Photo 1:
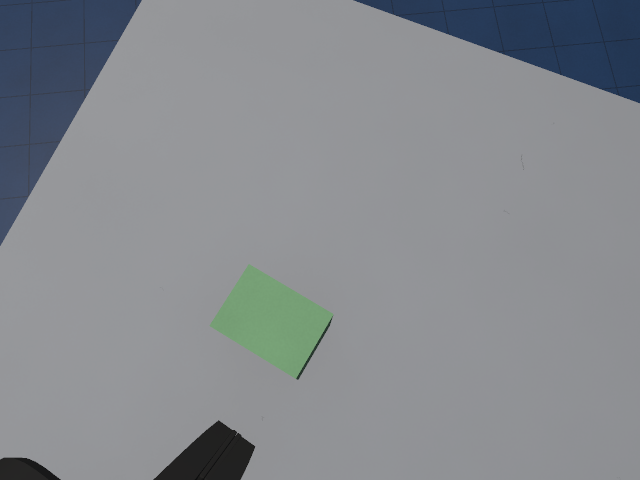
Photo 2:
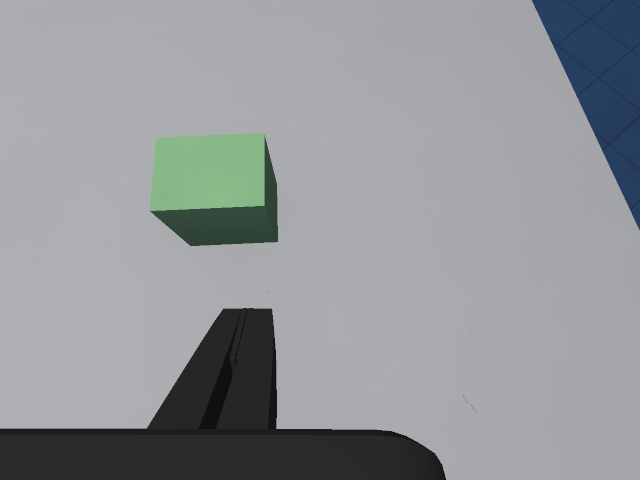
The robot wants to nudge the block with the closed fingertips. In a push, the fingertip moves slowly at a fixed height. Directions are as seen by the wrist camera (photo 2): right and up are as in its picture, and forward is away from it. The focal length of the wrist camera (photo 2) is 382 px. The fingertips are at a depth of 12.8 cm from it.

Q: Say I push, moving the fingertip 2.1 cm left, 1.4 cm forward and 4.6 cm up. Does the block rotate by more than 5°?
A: Yes
